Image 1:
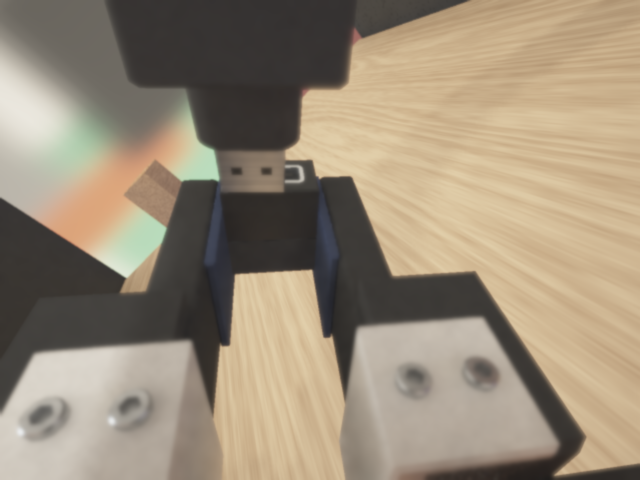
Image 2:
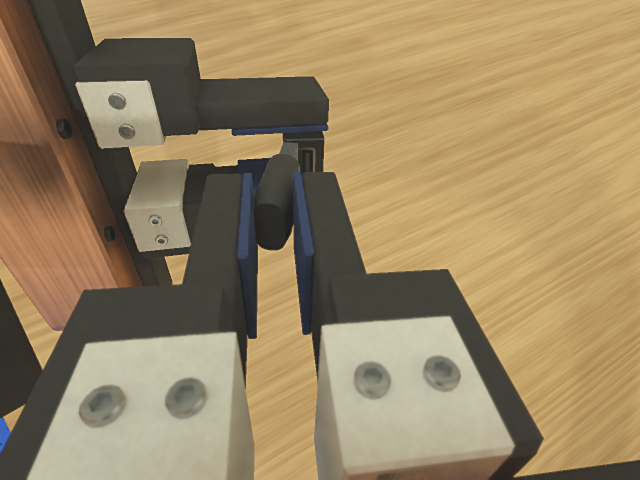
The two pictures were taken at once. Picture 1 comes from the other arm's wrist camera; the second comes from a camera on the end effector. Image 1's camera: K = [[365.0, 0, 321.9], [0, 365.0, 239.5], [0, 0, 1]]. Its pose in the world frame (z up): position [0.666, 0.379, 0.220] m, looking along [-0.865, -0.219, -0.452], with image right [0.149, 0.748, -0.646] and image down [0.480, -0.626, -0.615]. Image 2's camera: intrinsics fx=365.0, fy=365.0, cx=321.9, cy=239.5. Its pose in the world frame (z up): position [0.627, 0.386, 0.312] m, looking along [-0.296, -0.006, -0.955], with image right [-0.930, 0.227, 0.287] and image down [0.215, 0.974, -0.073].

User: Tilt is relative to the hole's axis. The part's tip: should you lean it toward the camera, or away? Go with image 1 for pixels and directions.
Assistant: toward
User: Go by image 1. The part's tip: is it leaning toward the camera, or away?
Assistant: away
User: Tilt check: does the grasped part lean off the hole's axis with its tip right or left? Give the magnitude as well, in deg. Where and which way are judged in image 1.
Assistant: 0.3 degrees left
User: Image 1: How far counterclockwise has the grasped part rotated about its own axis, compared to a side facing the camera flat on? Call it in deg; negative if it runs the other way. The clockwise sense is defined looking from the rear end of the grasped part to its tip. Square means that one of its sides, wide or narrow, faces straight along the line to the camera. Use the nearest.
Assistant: -4.0
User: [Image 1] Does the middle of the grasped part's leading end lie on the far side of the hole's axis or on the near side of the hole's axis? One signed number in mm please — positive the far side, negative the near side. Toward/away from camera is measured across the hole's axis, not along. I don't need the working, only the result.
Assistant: -4.4
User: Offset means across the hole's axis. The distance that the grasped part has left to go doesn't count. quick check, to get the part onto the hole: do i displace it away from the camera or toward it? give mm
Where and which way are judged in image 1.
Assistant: away from the camera, 4.4 mm
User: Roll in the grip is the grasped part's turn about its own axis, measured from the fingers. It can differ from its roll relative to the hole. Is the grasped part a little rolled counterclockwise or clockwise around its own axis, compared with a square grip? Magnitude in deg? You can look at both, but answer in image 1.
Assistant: 0.1 degrees clockwise
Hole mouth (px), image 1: (269, 174)
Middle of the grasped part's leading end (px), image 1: (253, 184)
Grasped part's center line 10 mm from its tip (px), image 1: (250, 144)
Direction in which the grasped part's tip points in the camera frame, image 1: [-0.09, 0.58, 0.81]
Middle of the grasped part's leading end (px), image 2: (290, 160)
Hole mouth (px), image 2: (304, 168)
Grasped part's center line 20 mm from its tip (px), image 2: (279, 196)
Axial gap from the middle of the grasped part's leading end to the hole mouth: 0.6 mm
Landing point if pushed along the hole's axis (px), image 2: (290, 159)
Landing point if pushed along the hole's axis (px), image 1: (253, 187)
